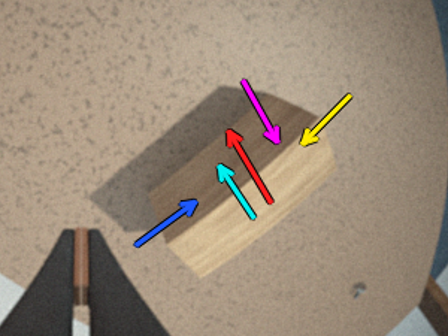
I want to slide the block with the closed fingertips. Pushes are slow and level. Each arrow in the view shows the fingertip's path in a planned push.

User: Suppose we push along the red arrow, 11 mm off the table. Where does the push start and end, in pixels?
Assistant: From (270, 201) to (229, 132)

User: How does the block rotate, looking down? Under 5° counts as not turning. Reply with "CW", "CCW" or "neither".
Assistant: CCW
